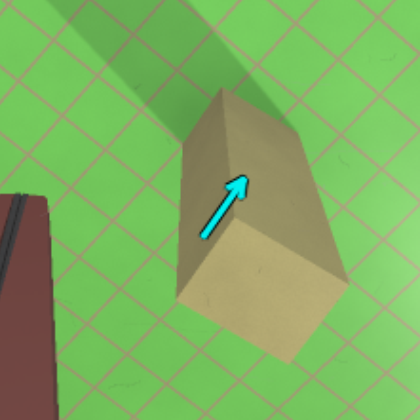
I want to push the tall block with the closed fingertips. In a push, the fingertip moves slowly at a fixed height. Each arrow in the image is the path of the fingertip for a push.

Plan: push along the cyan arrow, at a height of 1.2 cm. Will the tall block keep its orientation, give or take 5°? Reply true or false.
false
